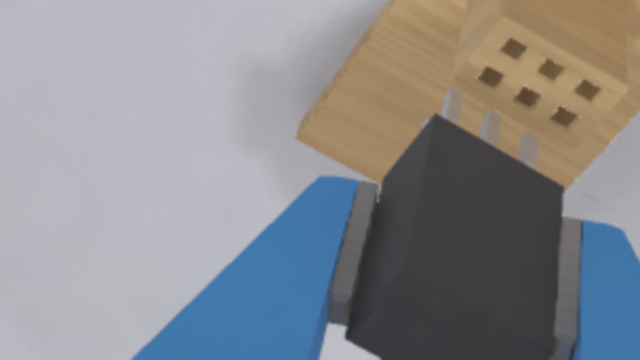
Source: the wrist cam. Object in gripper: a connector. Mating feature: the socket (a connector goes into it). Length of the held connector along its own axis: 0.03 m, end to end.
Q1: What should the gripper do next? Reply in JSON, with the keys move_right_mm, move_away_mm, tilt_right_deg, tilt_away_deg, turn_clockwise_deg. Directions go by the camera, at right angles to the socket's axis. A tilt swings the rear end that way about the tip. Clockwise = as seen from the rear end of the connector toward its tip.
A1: {"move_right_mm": 6.1, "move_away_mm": -2.9, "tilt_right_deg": 0, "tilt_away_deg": 2, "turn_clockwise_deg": -1}
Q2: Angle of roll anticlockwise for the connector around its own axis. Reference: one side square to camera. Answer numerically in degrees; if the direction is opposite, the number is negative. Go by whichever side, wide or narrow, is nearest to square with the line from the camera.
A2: -25
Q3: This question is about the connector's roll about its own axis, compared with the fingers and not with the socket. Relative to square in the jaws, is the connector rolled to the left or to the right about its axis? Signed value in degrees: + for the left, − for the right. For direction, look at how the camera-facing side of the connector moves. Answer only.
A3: -25
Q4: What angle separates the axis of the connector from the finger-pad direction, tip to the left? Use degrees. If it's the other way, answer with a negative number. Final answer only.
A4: 0
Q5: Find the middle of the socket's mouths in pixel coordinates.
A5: (538,85)
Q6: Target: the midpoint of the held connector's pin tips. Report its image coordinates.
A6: (480,130)
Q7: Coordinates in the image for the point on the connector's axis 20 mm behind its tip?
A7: (460,264)
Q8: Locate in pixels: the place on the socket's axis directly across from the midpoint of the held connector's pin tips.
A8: (535,119)
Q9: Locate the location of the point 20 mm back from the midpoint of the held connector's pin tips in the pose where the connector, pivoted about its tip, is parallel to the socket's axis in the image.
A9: (459,270)
